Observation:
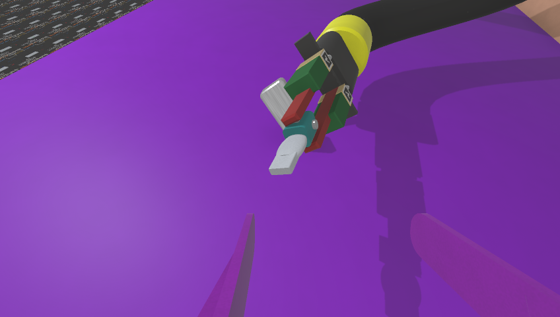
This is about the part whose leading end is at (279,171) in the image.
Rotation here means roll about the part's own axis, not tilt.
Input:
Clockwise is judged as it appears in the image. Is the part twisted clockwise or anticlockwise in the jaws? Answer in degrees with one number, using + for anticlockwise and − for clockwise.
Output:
-15.9
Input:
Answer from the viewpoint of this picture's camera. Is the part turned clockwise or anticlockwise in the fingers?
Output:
Clockwise
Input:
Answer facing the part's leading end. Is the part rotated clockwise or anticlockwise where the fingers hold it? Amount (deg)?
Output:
15.9 degrees clockwise
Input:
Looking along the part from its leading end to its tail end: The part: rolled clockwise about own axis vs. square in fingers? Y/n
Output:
Yes
